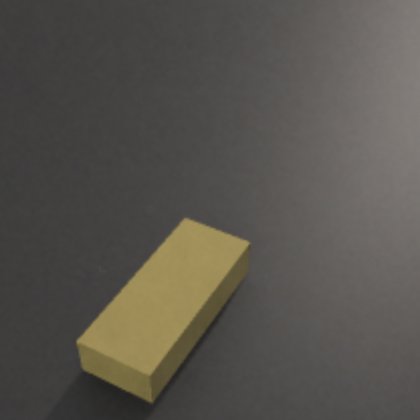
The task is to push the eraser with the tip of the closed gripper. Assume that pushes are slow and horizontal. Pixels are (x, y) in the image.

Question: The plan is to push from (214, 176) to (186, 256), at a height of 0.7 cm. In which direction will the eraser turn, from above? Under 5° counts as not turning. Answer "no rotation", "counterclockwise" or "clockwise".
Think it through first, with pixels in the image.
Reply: In the image, it goes mostly down.
The center of mass is at (170, 303).
The push's line passes through the center of mass.
Pushing down, through the center of mass, slides it with almost no turn.
Answer: no rotation
